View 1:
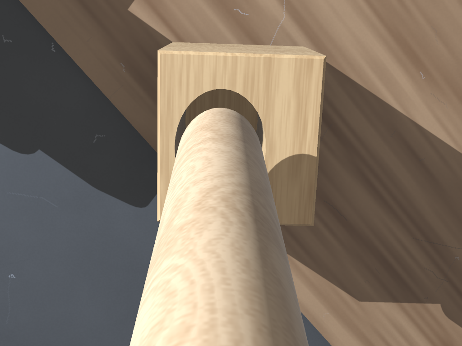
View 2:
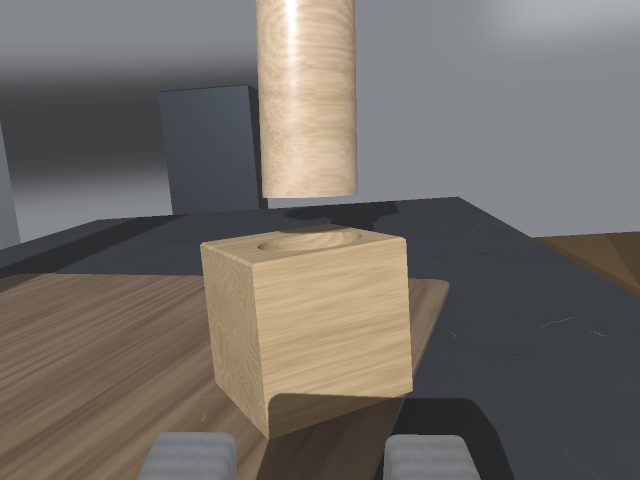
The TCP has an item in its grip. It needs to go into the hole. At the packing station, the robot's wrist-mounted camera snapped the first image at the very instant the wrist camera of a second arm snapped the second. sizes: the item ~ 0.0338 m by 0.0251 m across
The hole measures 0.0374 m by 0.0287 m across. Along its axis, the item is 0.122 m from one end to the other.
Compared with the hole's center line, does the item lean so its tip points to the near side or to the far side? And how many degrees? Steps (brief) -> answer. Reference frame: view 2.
Tip at [310, 195]
50 mm back along its center line: [306, 40]
If it were straight, that would be at [299, 40]
The difference has a component of 1.0 px to the far side
At about 0.57 px/mm, that's 1.0 / 0.57 = 1.8 mm
Its rear end leans asin(1.8 / 50) = 2° that way, so its tip points to the near side
Answer: 2° to the near side
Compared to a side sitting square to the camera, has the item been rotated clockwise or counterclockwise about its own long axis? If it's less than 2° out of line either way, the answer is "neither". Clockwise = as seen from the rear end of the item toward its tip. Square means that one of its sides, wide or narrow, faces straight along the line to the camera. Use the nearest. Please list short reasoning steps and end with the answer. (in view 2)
Across its tip, its midline runs from [265, 197] to [352, 192]
Square to the camera, that would run from [261, 196] to [360, 193]
So it's rolled about 29° counterclockwise
Answer: Counterclockwise
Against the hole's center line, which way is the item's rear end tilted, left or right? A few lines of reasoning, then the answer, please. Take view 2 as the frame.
Tip at [310, 195]
50 mm back along its center line: [306, 40]
If it were straight, that would be at [299, 40]
The difference has a component of 7.5 px right
At about 3.1 px/mm, that's 7.5 / 3.1 = 2.4 mm
Its rear end leans asin(2.4 / 50) = 3° that way, so its tip points left
Answer: Right
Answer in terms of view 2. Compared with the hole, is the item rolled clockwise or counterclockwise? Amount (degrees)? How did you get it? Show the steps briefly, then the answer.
Across its tip, its midline runs from [265, 197] to [352, 192]
Matched to the hole, that would run from [265, 197] to [353, 192]
So it's rolled about 1° counterclockwise
Answer: 1° counterclockwise
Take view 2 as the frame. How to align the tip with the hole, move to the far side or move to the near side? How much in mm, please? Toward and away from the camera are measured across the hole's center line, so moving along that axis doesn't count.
0.7 mm to the near side
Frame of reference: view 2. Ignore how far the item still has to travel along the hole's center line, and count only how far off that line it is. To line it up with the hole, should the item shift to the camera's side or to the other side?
the camera's side
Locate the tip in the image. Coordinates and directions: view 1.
[219, 165]
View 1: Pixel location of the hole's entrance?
[220, 148]
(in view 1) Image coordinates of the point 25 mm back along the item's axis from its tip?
[219, 195]
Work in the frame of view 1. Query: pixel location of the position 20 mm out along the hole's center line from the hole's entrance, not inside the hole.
[219, 164]
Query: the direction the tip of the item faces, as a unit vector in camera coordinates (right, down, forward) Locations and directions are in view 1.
[-0.01, -0.32, 0.95]
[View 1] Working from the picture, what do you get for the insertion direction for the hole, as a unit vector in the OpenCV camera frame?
[0.00, -0.26, 0.97]
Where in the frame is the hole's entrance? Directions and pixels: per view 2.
[310, 241]
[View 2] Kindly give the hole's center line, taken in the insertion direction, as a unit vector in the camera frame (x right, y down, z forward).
[0.07, 0.98, 0.18]
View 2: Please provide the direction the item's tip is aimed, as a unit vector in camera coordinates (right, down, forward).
[0.02, 0.99, 0.14]
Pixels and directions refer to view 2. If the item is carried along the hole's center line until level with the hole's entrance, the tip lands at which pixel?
[314, 240]
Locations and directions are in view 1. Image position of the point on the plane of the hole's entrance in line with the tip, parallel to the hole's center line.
[220, 152]
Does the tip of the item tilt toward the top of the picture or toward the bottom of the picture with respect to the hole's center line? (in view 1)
Up
